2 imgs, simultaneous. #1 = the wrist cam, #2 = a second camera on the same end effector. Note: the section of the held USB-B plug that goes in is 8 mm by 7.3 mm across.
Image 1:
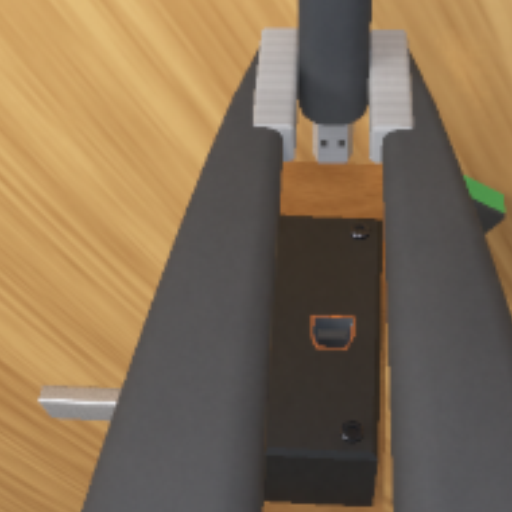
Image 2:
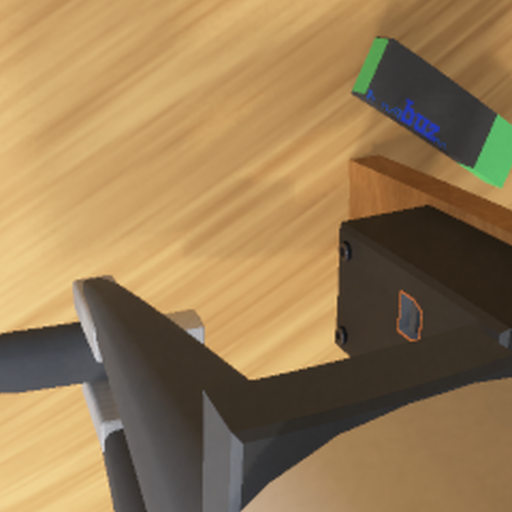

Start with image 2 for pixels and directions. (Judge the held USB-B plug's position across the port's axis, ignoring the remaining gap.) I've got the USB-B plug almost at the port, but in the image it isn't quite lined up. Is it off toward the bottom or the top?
top
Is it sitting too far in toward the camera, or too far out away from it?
Too far out away from it
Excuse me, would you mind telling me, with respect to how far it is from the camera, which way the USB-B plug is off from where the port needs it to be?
Too far from the camera
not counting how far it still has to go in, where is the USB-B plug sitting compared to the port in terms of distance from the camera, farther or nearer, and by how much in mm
farther, 14.1 mm
